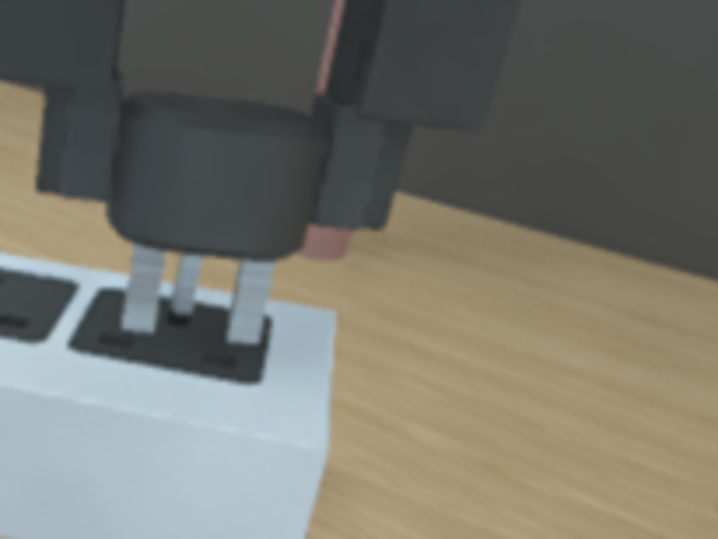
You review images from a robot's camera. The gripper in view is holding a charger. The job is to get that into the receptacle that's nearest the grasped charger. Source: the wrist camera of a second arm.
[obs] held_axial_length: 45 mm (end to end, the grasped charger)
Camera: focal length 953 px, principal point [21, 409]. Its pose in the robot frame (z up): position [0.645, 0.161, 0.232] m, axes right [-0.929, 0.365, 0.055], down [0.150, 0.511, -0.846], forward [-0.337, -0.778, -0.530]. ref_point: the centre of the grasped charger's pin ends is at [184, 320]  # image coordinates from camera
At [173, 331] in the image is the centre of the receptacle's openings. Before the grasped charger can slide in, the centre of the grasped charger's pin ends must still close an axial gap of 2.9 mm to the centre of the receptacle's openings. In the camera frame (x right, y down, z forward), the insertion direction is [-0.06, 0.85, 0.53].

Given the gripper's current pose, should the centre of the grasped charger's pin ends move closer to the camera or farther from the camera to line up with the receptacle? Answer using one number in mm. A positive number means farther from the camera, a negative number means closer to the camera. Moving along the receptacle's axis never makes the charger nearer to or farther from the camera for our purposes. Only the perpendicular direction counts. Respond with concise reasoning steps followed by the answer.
Tip at [184, 320], receptacle at [173, 331]
Gap along the axis ≈ 2.9 mm
Pushed straight in, it lands at [182, 331]
Its miss has a component of 1.0 px farther from the camera
Scale that way ≈ 2.02 px/mm
Offset = 1.0 / 2.02 = 0.5 mm
Answer: -0.5
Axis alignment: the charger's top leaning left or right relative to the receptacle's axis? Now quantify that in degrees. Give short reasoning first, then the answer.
Tip at [184, 320]
30 mm back along its center line: [208, 183]
If it were straight, that would be at [205, 188]
The difference has a component of 2.5 px right
At about 4.94 px/mm, that's 2.5 / 4.94 = 0.5 mm
Its top leans asin(0.5 / 30) = 1° that way, so its tip points left
Answer: right, 1°
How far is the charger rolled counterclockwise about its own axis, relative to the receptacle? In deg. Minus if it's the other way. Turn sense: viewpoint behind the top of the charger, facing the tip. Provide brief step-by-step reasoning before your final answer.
Across its tip, its midline runs from [120, 313] to [248, 327]
Matched to the receptacle, that would run from [121, 308] to [249, 332]
So it's rolled about 13° counterclockwise
Answer: +13
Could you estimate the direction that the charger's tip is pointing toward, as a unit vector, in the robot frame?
[0.09, 0.10, -0.99]
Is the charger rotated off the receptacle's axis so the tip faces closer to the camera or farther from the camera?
closer
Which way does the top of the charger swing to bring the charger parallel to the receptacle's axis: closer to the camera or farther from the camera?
closer
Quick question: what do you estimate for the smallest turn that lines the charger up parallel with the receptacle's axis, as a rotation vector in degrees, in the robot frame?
[-6, 5, 0]
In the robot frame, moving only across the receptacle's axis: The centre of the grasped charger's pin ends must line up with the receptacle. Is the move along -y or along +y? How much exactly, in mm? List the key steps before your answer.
Move right ≈ -1.9 mm, along [-0.83, 0.55, 0.00]
Move farther from the camera ≈ -0.5 mm, along [-0.55, -0.83, 0.00]
y: -1.9 × 0.55 + -0.5 × -0.83 = -0.6 mm
Answer: -y, 0.6 mm
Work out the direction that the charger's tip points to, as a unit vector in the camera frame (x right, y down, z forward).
[-0.10, 0.90, 0.42]
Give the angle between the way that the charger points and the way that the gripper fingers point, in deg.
0°
